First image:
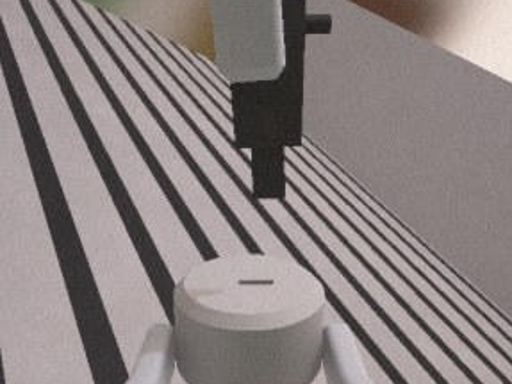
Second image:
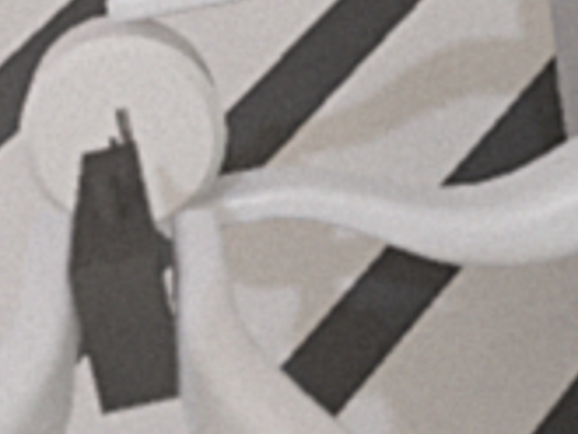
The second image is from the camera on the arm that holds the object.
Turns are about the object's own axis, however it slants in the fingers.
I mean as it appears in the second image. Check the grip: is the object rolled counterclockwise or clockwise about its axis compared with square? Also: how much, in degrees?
12° counterclockwise

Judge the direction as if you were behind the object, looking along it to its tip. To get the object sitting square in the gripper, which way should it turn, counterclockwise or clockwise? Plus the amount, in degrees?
12° clockwise

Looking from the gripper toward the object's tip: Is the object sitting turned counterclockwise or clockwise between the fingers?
counterclockwise
